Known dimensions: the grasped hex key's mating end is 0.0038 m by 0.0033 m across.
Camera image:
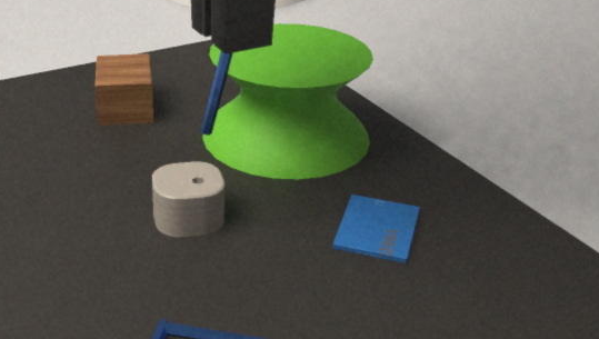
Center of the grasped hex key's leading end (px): (206, 133)
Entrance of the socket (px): (198, 180)
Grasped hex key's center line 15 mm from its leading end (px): (216, 91)
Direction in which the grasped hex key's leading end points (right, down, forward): [-0.22, 0.83, 0.51]
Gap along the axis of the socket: 18.0 mm
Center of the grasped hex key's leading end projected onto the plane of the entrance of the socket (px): (206, 179)
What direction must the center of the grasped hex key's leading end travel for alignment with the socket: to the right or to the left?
Left
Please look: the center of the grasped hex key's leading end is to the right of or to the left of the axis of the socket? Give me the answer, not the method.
Right
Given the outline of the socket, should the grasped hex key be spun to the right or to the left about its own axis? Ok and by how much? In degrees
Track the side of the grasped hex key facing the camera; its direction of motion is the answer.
Can't tell exactly from this view: probably between 30 degrees left and 15 degrees right. I'd look again from closer, or from another side.
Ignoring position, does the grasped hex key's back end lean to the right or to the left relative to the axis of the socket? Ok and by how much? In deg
13 degrees right
